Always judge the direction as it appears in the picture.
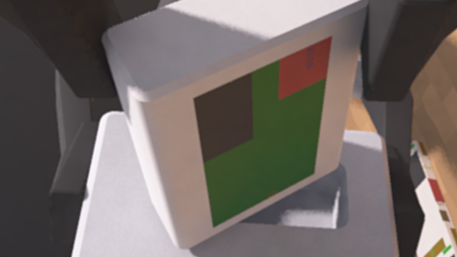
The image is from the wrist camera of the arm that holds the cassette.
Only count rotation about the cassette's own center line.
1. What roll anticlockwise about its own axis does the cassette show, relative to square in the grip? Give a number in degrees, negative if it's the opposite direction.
31
